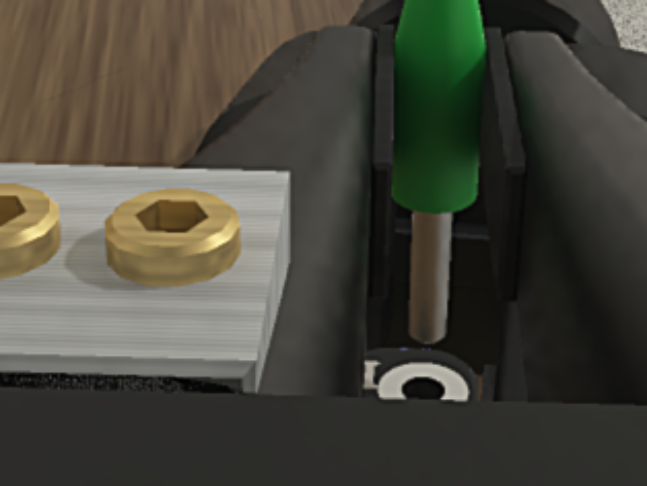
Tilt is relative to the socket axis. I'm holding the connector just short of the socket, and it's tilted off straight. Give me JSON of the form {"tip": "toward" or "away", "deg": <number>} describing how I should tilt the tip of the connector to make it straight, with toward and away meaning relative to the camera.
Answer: {"tip": "toward", "deg": 3}
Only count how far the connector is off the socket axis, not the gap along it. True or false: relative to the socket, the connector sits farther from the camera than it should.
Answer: True
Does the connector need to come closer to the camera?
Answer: Yes.
